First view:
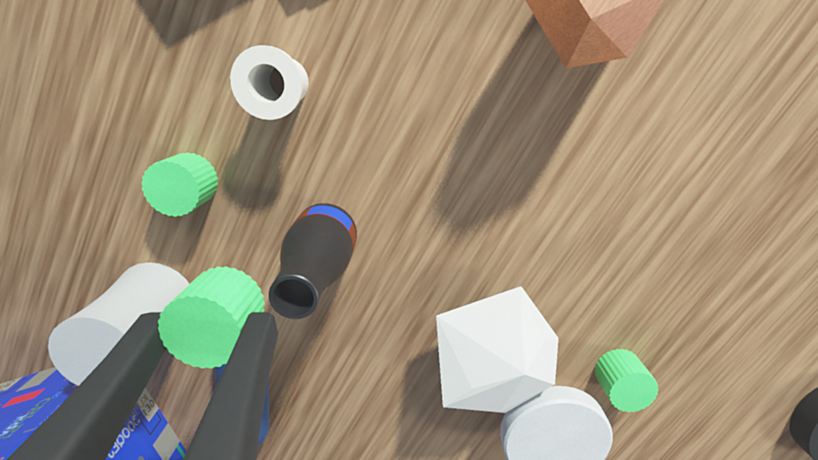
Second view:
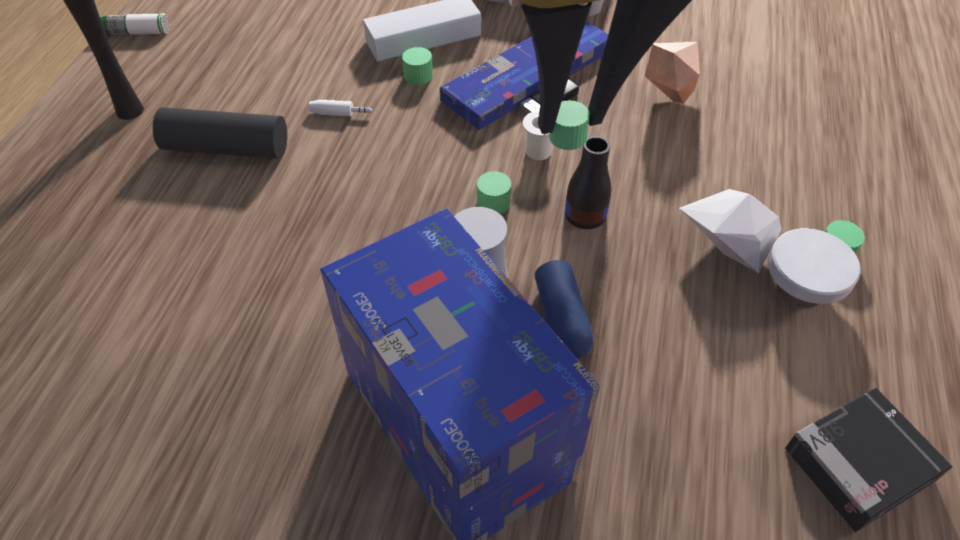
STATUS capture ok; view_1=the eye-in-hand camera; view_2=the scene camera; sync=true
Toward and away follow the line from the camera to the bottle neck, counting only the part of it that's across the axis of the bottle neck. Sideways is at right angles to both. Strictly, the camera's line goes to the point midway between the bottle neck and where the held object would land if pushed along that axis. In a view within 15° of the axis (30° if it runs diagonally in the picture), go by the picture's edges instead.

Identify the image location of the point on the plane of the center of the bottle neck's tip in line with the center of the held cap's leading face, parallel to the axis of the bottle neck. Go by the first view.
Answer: (236, 289)
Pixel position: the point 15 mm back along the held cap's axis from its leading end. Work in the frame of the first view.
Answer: (202, 329)
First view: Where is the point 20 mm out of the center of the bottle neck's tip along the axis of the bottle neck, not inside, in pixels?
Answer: (274, 335)
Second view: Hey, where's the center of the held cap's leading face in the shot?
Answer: (568, 137)
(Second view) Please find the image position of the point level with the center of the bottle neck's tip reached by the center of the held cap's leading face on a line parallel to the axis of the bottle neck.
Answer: (566, 146)
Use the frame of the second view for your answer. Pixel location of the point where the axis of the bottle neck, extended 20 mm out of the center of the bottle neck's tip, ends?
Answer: (601, 116)
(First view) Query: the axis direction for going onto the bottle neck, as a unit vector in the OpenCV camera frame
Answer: [0.00, -0.34, 0.94]
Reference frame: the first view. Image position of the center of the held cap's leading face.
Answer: (227, 300)
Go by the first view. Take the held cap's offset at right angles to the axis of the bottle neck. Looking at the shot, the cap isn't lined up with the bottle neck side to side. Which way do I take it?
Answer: Right
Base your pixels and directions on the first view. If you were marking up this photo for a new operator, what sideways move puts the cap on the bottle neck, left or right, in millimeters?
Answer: Right, 15.1 mm
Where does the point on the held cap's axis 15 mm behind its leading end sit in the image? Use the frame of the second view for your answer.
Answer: (569, 115)
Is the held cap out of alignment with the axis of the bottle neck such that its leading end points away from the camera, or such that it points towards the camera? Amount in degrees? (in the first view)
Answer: towards, 1°
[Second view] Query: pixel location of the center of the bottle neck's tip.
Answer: (596, 144)
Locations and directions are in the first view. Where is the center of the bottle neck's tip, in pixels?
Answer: (293, 297)
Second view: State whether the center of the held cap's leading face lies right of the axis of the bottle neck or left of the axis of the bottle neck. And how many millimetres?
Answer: left, 16.0 mm
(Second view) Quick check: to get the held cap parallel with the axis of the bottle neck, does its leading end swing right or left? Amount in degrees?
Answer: left, 2°
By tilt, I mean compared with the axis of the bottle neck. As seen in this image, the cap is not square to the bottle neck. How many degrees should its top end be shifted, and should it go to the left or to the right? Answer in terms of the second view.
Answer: 2 degrees, to the right
